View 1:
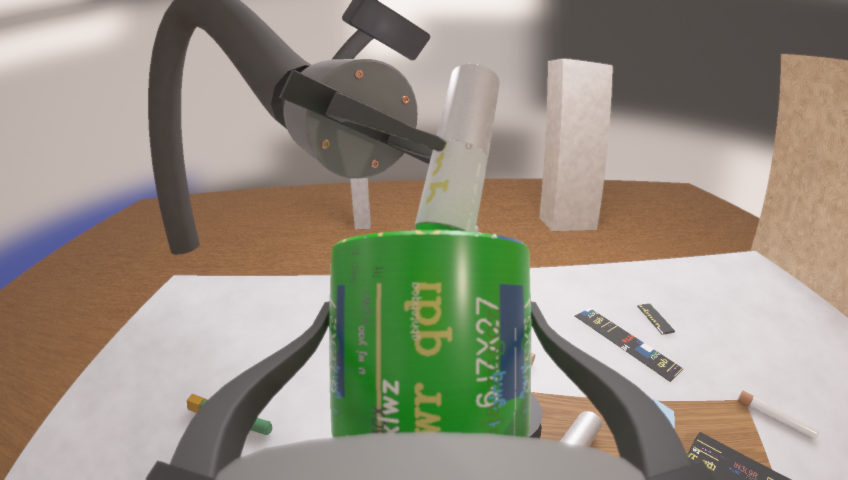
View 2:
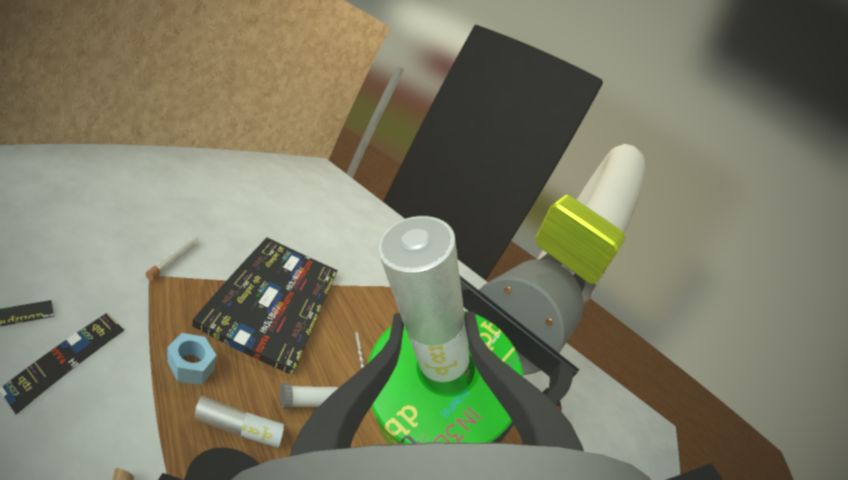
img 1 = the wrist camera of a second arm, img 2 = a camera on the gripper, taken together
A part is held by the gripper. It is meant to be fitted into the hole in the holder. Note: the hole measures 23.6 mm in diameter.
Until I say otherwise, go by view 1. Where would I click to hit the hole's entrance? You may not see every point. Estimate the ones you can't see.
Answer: (436, 249)

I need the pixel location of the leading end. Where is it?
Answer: (443, 233)

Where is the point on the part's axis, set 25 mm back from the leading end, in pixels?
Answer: (457, 170)

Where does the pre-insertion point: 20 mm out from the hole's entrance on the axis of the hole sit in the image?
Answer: (436, 193)

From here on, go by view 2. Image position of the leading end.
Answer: (444, 359)

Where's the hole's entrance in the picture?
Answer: (448, 366)

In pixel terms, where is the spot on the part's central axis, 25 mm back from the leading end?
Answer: (436, 329)

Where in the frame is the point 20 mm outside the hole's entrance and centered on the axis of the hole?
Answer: (454, 349)

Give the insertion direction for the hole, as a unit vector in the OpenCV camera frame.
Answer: [-0.06, 0.65, 0.76]

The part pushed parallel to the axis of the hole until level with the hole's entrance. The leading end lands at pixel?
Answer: (442, 364)

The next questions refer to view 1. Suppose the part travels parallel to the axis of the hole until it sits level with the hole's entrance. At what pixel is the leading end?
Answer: (443, 249)

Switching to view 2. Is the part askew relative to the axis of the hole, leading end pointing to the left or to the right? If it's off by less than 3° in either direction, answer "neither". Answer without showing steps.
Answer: Right

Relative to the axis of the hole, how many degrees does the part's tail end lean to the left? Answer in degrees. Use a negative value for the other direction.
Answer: 13

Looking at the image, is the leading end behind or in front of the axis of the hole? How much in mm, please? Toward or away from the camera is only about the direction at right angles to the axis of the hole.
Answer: 0 mm

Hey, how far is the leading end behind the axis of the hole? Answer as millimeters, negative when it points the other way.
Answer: 0

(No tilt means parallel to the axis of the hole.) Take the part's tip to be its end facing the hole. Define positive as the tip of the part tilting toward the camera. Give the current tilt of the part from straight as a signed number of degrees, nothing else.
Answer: 2

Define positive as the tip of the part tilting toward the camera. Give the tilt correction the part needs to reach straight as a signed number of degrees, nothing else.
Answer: -2

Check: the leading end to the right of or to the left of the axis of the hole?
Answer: Left
